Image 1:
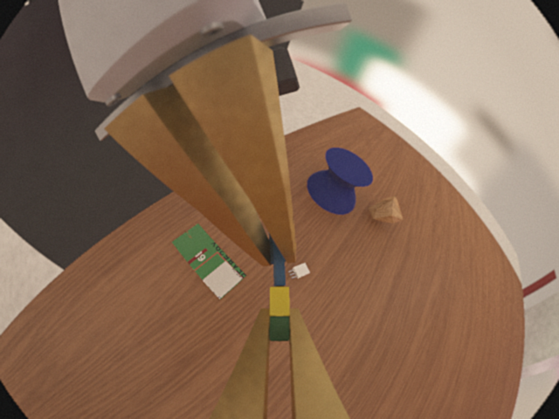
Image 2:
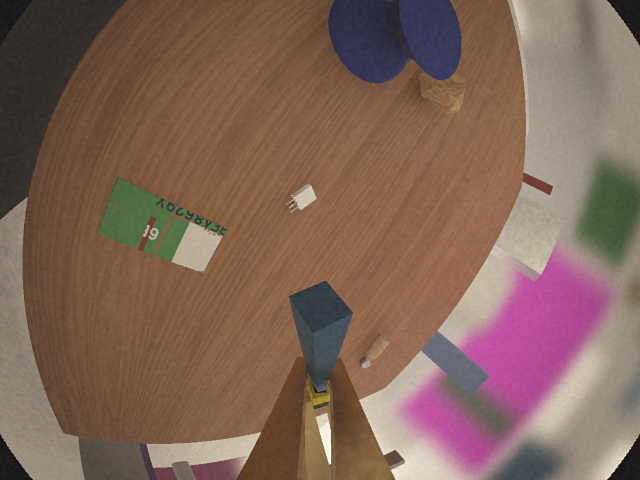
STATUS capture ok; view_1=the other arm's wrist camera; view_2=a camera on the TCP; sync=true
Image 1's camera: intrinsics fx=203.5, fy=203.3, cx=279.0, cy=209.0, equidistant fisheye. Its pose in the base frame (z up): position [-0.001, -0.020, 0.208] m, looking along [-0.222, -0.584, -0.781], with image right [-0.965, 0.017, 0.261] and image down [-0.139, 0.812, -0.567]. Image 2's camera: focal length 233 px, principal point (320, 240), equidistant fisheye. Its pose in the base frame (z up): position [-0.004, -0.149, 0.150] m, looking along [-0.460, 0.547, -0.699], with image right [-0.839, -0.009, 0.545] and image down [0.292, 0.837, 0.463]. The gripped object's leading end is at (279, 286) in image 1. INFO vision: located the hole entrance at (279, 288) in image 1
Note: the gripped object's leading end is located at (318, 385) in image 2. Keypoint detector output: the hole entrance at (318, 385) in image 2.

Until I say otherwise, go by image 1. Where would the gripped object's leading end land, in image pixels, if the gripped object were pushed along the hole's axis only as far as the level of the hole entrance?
(279, 288)

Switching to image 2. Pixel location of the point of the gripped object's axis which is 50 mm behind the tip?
(319, 331)

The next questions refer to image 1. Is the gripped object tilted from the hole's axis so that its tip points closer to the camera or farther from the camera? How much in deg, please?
0°

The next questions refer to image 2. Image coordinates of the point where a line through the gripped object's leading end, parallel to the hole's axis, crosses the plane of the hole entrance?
(318, 385)

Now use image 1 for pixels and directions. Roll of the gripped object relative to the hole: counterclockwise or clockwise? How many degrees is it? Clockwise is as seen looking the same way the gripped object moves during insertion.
counterclockwise, 13°

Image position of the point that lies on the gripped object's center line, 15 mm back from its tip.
(278, 257)

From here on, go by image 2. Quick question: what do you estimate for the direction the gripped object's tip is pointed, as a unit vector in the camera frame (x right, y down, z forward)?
[-0.01, 0.80, 0.60]

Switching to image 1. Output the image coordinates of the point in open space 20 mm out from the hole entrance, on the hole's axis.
(279, 249)

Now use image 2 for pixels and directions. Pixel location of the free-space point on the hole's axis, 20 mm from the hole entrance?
(320, 369)

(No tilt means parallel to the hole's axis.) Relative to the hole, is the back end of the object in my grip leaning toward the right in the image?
No

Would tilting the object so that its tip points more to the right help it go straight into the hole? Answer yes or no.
no
